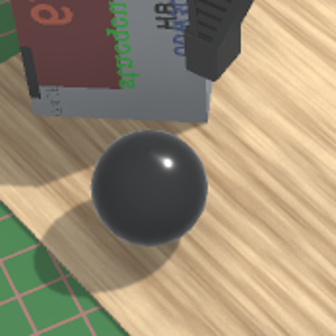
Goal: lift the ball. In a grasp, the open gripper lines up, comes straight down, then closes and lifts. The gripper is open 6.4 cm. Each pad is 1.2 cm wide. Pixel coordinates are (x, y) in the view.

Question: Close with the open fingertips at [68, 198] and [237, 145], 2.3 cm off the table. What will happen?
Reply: It's held firmly, and lifts cleanly.
